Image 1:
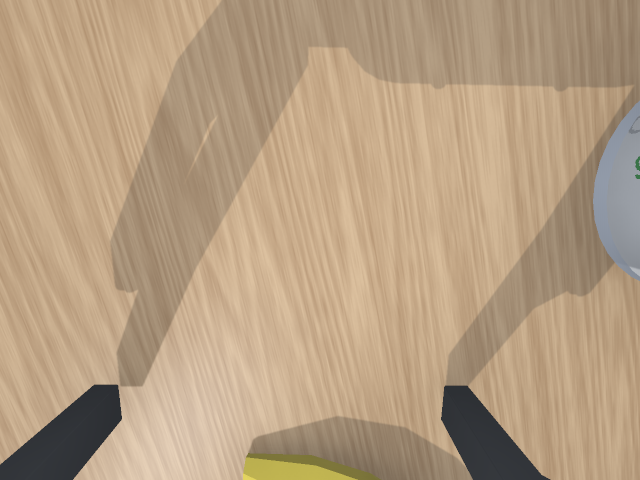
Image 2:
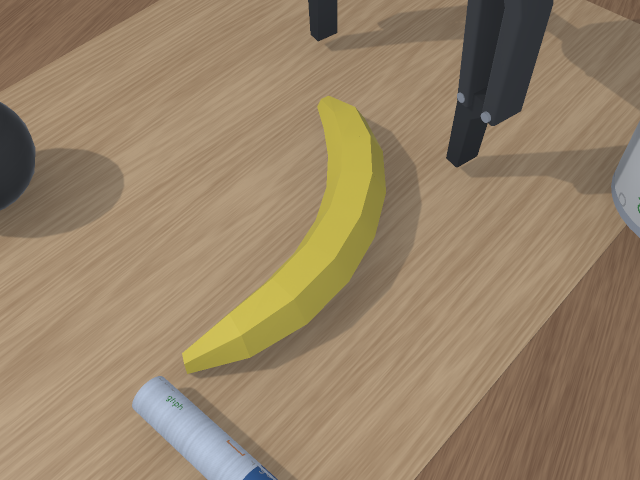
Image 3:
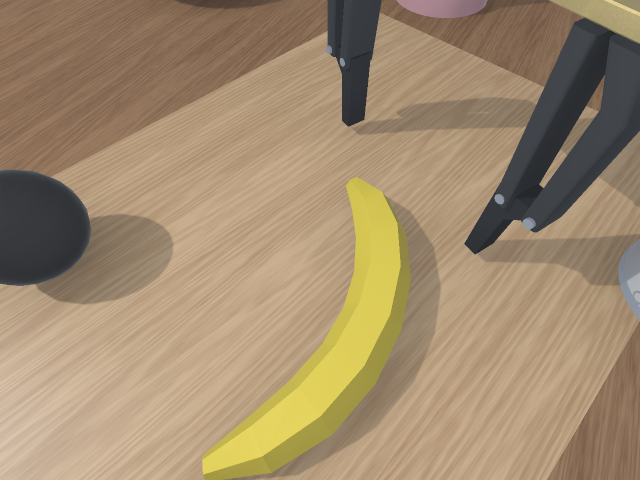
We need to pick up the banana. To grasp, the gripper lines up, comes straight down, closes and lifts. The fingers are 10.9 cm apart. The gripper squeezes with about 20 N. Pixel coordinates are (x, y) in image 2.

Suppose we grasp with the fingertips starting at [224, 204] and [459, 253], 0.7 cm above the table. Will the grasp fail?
No
